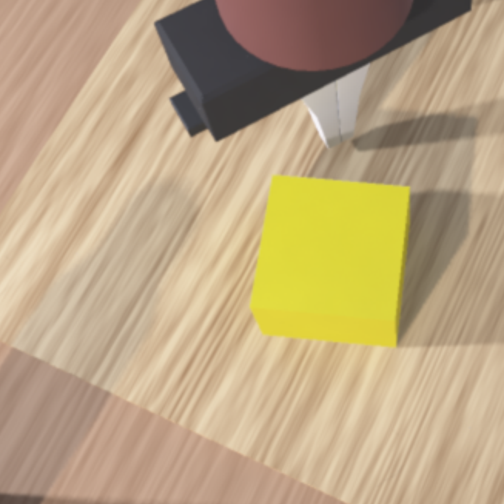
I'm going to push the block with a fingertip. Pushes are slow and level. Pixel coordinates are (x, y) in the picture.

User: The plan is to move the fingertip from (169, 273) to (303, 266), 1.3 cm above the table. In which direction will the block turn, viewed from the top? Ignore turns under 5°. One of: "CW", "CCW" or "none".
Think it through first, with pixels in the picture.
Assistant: In the picture, it goes mostly right.
The center of mass is at (334, 262). Projected to the push's height, it's at (335, 266).
The push's line passes through the center of mass.
Pushing right, through the center of mass, slides it with almost no turn.
Answer: none
